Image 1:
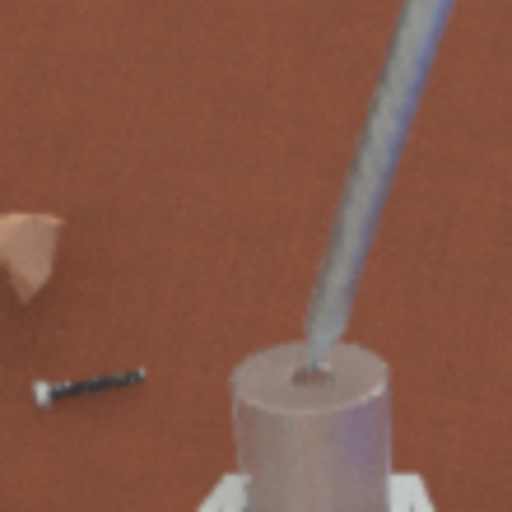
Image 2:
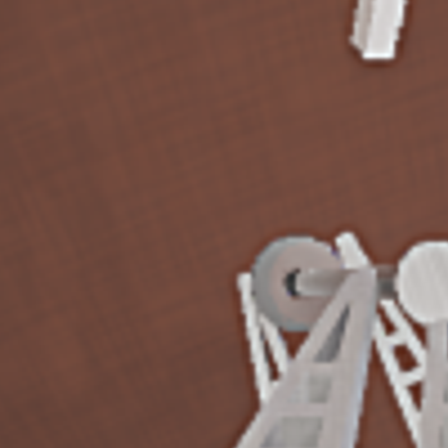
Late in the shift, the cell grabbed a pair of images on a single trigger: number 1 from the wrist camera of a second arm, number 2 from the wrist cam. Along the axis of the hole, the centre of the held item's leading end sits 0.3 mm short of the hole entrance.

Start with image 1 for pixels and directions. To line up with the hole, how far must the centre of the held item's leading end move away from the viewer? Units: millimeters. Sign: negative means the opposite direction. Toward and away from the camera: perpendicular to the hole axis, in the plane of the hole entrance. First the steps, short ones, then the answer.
Leading end at (310,371), hole at (309,372)
Gap along the axis ≈ 0.3 mm
Pushed straight in, it lands at (310,372)
Its miss has a component of 0.2 px toward the viewer
Scale that way ≈ 3.54 px/mm
Offset = 0.2 / 3.54 = 0.1 mm
=> 0.1

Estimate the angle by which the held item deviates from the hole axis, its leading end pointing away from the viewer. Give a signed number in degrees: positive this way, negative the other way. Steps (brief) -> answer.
If it were straight, the held item would be seen about 64° from end-on
It's seen about 56° from end-on
Its rear end leans 64 - 56 = 8° toward the viewer, so its leading end points away from the viewer
=> 8
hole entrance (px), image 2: (297,283)
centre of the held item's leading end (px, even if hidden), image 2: (298,283)
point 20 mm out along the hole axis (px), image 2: (288,283)
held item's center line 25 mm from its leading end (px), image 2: (330,283)
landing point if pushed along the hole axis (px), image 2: (298,283)
